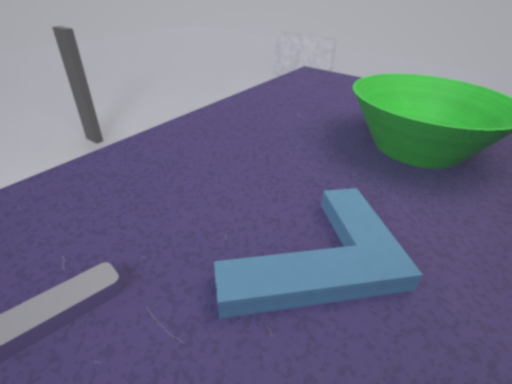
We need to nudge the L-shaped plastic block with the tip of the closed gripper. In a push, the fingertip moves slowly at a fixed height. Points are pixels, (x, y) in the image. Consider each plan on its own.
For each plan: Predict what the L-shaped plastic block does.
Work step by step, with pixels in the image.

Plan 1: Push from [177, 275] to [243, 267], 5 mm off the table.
Center of mass: [330, 255]
Looking along the push, its line passes 1 mm right of the center of mass.
That leaves almost no lever to turn it.
Answer: It slides along with almost no turn.

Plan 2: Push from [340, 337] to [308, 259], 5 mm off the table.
Center of mass: [330, 255]
Looking along the push, its line passes 14 mm left of the center of mass.
Pushing on the left turns it clockwise.
Answer: It slides, and turns clockwise by about 15° (seen from above).

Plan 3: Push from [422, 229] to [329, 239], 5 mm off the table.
Center of mass: [330, 255]
Looking along the push, its line passes 14 mm right of the center of mass.
Pushing on the right turns it counterclockwise.
Answer: It slides, and turns counterclockwise by about 10° (seen from above).
